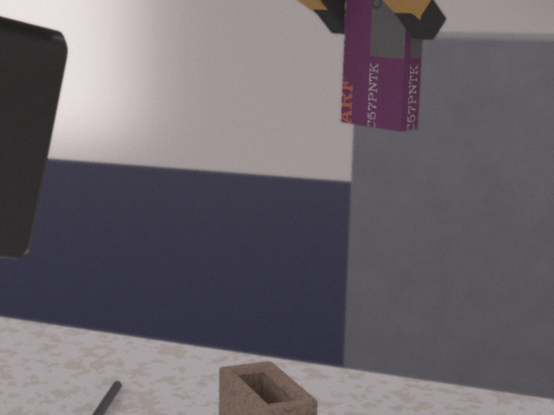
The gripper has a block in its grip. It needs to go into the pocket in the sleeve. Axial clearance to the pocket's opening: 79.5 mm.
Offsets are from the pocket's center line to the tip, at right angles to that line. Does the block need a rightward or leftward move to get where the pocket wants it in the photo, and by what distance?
Leftward, 31 mm

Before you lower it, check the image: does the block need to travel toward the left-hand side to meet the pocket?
Yes

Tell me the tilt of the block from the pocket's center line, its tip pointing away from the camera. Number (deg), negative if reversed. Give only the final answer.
0.0

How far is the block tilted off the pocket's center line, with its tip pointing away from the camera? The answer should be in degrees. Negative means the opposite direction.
0.0

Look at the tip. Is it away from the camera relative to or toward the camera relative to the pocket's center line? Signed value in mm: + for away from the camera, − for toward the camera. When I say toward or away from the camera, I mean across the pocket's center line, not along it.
+16

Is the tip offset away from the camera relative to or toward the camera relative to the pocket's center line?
Away

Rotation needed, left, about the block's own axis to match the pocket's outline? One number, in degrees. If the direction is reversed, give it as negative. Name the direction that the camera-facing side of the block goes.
+17.7

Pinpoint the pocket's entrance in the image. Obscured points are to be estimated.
(266, 383)

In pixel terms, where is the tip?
(378, 125)

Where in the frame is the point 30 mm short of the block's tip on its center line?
(382, 26)

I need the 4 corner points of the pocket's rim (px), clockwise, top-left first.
(237, 370), (263, 367), (297, 397), (270, 401)

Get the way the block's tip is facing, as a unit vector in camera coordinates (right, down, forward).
[0.01, 0.97, 0.23]

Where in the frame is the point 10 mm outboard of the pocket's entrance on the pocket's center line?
(267, 353)

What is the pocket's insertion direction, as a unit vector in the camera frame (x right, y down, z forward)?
[0.01, 0.97, 0.23]

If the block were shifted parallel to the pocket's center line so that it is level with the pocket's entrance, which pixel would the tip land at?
(366, 370)
